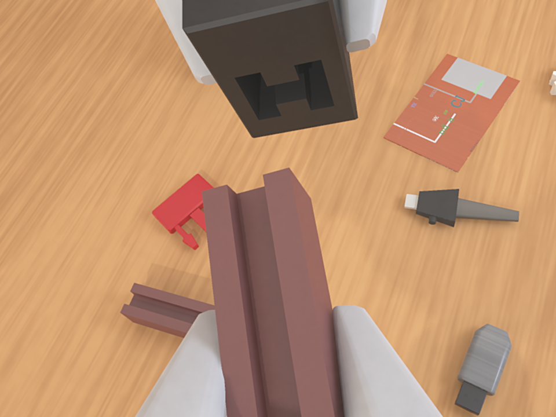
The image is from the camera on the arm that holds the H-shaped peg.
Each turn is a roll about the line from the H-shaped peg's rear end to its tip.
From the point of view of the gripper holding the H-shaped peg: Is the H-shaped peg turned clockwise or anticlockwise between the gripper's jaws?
Anticlockwise
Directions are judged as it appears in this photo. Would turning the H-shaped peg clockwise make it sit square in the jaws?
Yes
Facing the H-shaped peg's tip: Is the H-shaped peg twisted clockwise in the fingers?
Yes
